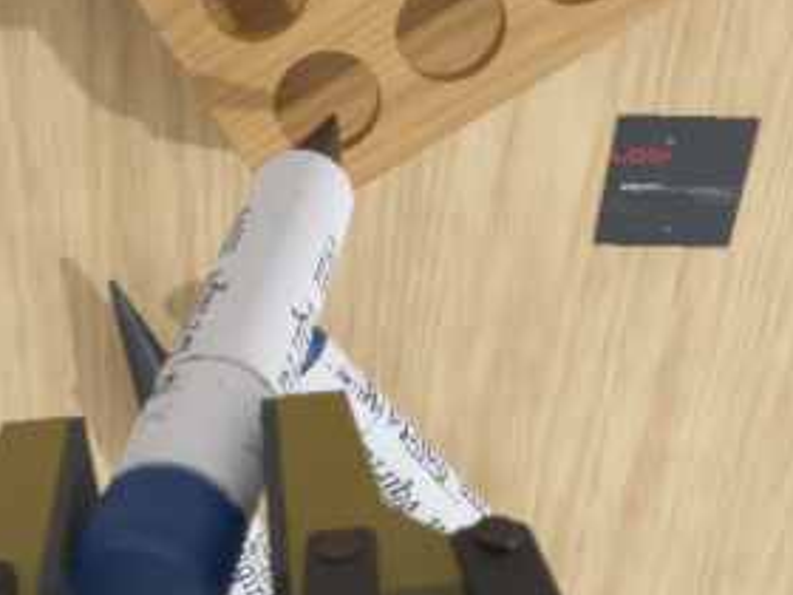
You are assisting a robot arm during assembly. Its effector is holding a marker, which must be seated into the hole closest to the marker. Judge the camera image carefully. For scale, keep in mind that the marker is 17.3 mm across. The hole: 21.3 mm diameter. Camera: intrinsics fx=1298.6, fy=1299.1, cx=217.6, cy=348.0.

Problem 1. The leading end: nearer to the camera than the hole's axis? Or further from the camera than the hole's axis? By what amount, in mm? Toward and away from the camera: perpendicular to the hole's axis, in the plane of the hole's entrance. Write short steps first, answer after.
Leading end at x=333, y=117, hole at x=327, y=104
Gap along the axis ≈ 3.5 mm
Pushed straight in, it lands at x=331, y=111
Its miss has a component of 8.7 px further from the camera
Scale that way ≈ 4.86 px/mm
Offset = 8.7 / 4.86 = 1.8 mm
Answer: further, 1.8 mm
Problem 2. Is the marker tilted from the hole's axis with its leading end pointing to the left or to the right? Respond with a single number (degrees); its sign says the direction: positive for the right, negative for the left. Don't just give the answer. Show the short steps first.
Leading end at x=333, y=117
50 mm back along its center line: x=288, y=230
If it were straight, that would be at x=368, y=222
The difference has a component of 78.3 px to the left
At about 6.25 px/mm, that's 78.3 / 6.25 = 12.5 mm
Its rear end leans asin(12.5 / 50) = 14° that way, so its leading end points to the right
Answer: 14
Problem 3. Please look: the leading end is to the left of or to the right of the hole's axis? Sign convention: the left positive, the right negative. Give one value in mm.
-0.3
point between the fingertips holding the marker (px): x=181, y=468
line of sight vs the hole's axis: 20°
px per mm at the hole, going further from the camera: 4.9
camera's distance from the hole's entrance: 25.9 cm
